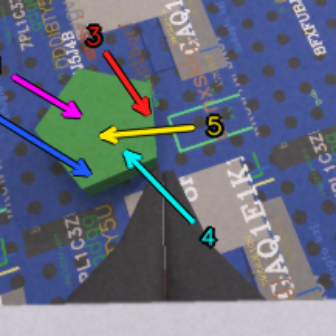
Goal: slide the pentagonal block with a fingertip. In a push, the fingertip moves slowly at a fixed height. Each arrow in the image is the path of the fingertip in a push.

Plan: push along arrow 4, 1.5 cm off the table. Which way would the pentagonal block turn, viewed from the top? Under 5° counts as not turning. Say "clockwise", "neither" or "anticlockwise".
neither
